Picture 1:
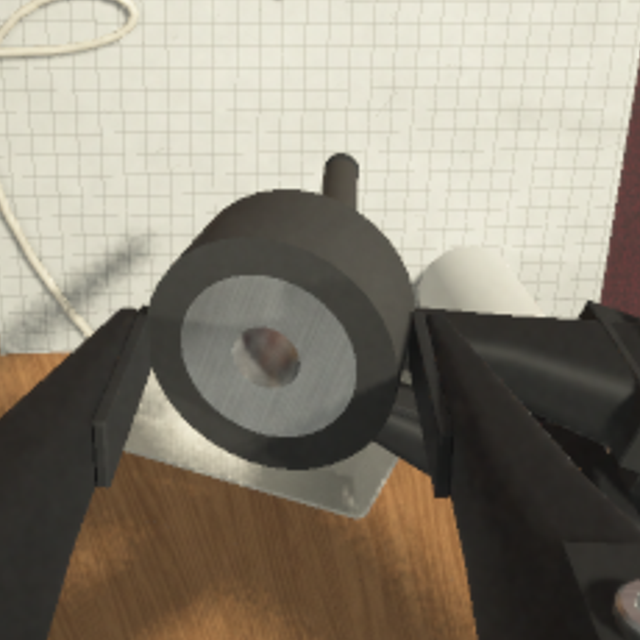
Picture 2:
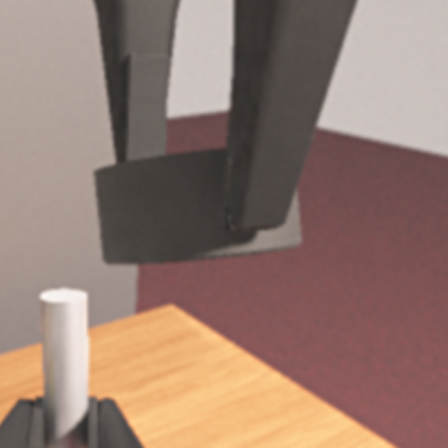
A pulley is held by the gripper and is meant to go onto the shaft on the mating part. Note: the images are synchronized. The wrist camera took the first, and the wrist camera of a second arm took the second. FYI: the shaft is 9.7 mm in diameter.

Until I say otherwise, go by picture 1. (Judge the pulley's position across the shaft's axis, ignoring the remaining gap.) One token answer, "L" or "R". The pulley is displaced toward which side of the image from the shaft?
L
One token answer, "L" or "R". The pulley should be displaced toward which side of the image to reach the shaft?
R
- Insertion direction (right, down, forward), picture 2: [0.02, 0.98, 0.20]
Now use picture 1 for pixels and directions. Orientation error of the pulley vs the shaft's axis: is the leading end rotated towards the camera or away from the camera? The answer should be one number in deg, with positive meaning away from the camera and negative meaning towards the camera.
-3
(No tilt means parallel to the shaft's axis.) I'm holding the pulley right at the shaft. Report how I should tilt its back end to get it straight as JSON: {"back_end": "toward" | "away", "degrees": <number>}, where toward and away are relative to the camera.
{"back_end": "toward", "degrees": 3}
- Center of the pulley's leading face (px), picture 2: (199, 254)
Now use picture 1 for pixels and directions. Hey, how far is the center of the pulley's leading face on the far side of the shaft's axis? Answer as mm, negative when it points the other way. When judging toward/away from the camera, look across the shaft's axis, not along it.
-33
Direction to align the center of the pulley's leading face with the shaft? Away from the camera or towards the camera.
Away
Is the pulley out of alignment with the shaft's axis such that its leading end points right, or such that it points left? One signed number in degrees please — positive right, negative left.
10
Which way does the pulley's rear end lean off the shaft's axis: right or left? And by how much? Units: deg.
Left, 10°
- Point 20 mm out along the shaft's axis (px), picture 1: (308, 497)
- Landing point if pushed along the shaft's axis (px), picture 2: (198, 277)
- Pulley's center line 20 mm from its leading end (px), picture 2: (190, 166)
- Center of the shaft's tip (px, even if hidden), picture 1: (315, 428)
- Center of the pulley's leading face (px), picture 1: (299, 294)
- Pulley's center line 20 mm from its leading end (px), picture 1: (268, 353)
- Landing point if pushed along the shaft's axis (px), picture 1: (302, 281)
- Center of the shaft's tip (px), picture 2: (63, 295)
